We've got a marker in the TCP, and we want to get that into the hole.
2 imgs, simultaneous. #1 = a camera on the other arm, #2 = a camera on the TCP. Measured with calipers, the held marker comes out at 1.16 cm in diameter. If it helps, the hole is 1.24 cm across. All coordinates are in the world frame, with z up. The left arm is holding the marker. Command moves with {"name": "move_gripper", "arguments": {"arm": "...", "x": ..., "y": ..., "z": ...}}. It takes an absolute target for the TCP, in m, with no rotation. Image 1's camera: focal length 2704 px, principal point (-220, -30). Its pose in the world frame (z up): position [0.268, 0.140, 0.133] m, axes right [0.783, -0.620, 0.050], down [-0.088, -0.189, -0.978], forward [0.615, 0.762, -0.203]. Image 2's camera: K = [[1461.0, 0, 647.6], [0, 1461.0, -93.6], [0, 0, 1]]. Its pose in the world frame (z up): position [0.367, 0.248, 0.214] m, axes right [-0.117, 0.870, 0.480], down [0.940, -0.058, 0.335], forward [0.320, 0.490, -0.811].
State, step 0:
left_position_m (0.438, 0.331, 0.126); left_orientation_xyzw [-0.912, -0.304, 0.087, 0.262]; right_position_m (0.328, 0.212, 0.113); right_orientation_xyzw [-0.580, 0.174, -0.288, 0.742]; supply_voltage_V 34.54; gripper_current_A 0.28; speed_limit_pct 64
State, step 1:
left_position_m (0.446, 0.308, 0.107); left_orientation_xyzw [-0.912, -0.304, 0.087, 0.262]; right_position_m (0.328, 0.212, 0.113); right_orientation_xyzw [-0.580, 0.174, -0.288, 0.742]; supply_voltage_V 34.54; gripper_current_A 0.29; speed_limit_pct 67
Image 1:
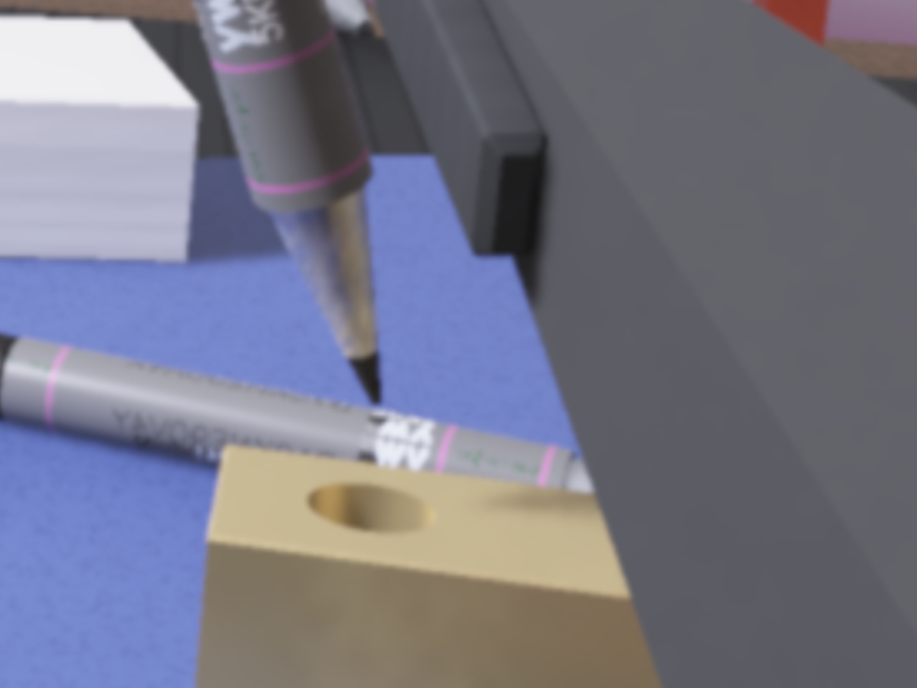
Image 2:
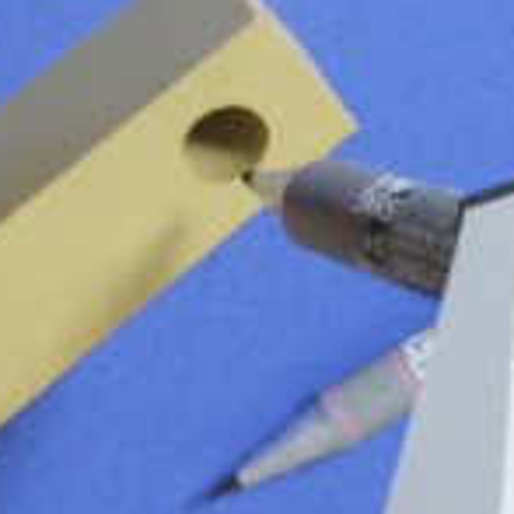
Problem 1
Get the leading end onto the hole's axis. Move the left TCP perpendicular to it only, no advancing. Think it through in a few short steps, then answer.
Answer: Now at (0.446, 0.308, 0.107)
Move by (0.001, 0.000, 0.000)
x: 0.446 + 0.001 = 0.447
y: 0.308 + 0.000 = 0.308
z: 0.107 + 0.000 = 0.107
=> {"name": "move_gripper", "arguments": {"arm": "left", "x": 0.447, "y": 0.308, "z": 0.107}}

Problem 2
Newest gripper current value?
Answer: 0.29 A
